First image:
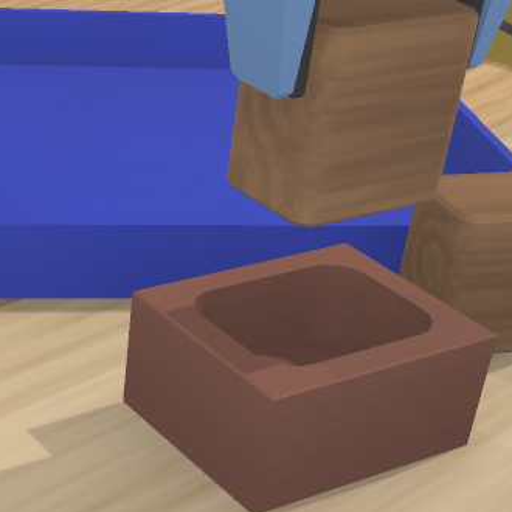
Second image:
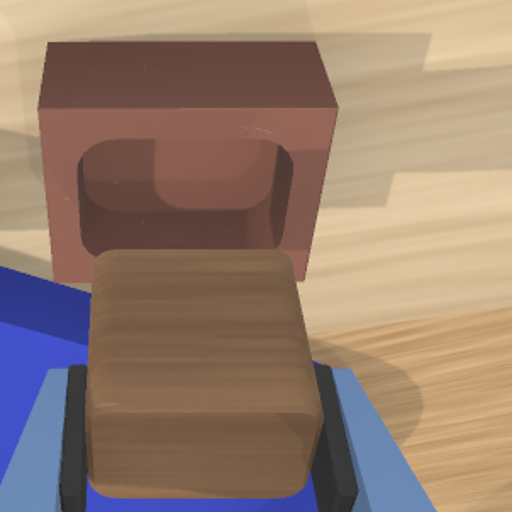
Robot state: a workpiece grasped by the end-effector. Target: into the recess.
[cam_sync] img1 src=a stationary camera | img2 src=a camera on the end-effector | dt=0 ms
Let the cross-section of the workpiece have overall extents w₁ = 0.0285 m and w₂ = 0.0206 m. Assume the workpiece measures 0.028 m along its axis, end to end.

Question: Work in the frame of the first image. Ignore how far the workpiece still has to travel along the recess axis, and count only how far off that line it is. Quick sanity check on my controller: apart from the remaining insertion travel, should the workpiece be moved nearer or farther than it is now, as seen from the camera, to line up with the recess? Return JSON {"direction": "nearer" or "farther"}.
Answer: {"direction": "nearer"}
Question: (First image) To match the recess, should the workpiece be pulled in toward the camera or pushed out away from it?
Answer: Pulled in
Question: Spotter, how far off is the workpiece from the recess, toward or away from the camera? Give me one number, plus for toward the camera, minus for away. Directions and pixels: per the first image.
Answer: -0.6 mm
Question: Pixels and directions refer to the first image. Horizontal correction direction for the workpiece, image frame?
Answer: right
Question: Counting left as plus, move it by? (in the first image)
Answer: -0.7 mm
